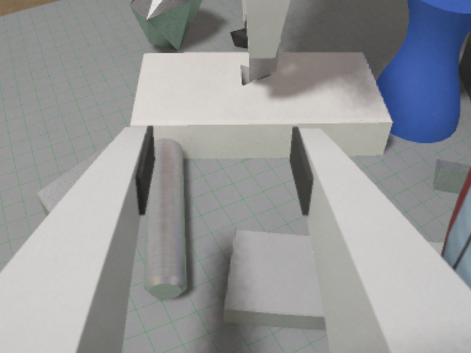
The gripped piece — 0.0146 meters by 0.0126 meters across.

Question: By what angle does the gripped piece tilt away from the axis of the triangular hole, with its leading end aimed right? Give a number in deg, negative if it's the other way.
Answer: 0

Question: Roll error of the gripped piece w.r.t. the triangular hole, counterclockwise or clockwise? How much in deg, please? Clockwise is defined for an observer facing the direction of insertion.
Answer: clockwise, 8°

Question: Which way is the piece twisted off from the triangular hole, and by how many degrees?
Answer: Clockwise, 8°

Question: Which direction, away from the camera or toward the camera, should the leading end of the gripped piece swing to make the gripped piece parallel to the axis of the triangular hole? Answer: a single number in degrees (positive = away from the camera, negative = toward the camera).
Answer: -29

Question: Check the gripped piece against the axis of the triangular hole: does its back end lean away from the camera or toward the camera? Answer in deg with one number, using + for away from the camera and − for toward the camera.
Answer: -29

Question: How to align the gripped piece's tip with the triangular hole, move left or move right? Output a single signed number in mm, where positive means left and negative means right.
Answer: 3.3
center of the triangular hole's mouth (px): (251, 74)
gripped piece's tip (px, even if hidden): (259, 69)
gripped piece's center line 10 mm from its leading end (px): (259, 60)
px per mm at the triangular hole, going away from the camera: 1.2
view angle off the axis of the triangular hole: 54°
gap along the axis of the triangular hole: 3.0 mm
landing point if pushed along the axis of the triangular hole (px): (258, 75)
